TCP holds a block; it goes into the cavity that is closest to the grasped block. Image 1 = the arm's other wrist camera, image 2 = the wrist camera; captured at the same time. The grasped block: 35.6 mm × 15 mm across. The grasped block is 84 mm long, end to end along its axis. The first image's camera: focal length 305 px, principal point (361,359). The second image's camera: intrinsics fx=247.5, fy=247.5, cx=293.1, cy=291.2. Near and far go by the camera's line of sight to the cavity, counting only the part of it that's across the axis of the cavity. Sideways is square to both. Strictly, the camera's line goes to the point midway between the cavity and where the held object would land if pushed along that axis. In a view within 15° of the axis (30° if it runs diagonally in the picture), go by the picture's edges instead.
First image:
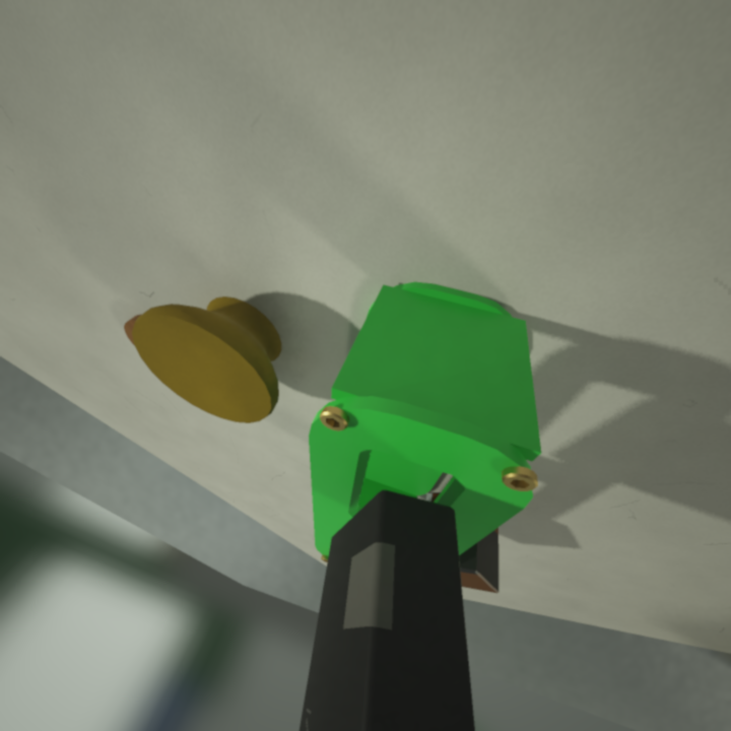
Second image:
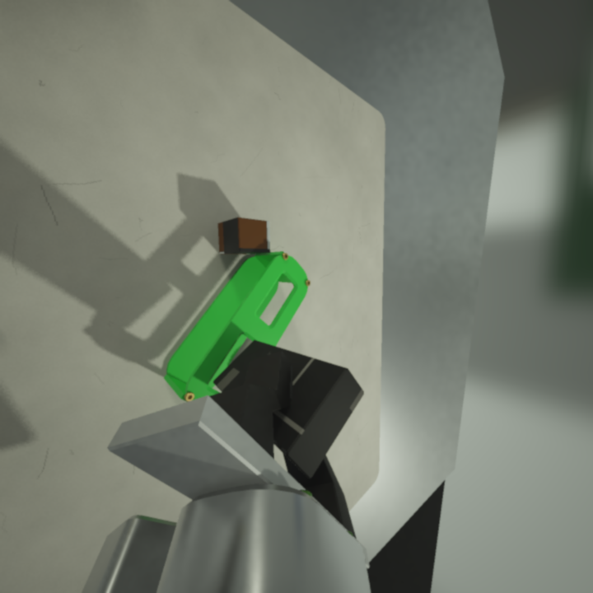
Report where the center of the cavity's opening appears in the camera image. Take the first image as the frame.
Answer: (395,502)

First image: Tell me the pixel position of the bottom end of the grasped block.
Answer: (383,523)

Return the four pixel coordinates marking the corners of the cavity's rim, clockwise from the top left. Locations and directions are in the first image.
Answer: (369,453), (457,482), (413,538), (354,516)

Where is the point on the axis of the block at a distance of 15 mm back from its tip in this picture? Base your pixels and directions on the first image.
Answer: (378,610)

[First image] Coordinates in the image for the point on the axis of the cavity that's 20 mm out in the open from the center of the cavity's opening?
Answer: (371,609)

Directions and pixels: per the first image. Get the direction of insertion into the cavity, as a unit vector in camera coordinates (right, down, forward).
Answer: [0.30, -0.67, 0.68]

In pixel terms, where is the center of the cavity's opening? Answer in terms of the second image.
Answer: (235,364)

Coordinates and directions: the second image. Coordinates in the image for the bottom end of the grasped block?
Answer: (241,367)

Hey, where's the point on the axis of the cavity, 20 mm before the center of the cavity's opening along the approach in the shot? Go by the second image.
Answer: (252,374)

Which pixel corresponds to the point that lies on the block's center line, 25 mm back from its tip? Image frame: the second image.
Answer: (258,377)

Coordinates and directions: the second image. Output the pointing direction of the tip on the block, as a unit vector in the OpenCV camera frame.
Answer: [-0.55, 0.03, 0.84]

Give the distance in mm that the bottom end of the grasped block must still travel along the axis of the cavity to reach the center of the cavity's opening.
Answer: 5.0 mm

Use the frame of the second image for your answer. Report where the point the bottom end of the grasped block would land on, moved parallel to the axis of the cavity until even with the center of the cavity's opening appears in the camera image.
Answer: (237,365)

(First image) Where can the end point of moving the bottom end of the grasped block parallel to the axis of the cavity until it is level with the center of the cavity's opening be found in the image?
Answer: (388,501)

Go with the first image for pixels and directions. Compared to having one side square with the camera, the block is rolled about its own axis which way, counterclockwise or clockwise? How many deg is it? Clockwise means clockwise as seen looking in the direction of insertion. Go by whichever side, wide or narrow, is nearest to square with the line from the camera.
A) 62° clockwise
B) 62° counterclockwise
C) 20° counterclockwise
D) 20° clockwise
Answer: D

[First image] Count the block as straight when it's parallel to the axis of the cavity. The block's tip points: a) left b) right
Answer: a

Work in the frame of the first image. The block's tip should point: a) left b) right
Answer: b

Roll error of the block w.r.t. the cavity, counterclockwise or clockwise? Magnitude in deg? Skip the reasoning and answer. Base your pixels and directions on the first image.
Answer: 13° clockwise

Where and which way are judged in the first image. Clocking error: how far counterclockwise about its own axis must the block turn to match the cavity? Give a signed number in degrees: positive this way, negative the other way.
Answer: 13

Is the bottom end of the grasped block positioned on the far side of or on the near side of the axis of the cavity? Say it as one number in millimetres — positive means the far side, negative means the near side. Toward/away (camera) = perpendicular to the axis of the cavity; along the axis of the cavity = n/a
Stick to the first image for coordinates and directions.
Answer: 0.4
